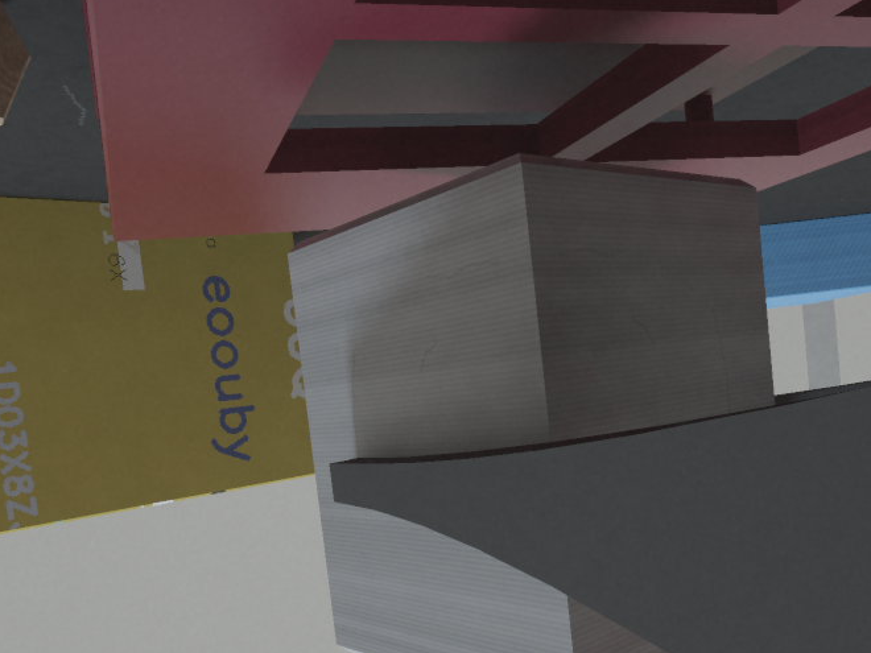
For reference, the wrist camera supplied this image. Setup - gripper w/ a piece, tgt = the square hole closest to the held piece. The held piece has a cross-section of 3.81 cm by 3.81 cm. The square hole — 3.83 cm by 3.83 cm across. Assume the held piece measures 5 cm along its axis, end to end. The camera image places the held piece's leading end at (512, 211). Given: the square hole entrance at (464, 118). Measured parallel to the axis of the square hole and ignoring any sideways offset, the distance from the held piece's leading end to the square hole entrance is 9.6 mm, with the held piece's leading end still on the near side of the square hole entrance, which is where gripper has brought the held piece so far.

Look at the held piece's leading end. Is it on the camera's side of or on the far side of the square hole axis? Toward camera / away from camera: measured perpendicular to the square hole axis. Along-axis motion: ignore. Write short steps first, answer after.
Leading end at (512, 211), square hole at (464, 118)
Gap along the axis ≈ 9.6 mm
Pushed straight in, it lands at (503, 126)
Its miss has a component of 14.6 px away from the camera
Scale that way ≈ 2.7 px/mm
Offset = 14.6 / 2.7 = 5.4 mm
=> Far side
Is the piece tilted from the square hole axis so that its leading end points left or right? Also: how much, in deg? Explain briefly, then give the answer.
Leading end at (512, 211)
50 mm back along its center line: (557, 634)
If it were straight, that would be at (557, 634)
The difference has a component of 0.7 px right
At about 8.49 px/mm, that's 0.7 / 8.49 = 0.1 mm
Its rear end leans asin(0.1 / 50) = 0° that way
=> 0°
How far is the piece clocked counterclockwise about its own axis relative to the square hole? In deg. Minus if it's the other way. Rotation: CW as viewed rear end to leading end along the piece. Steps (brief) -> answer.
Across its leading end, its midline runs from (414, 243) to (644, 167)
Matched to the square hole, that would run from (455, 242) to (594, 166)
So it's rolled about 21° clockwise
=> -21
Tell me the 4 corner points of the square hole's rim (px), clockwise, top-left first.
(334, 39), (730, 44), (540, 164), (263, 173)
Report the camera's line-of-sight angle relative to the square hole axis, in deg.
73
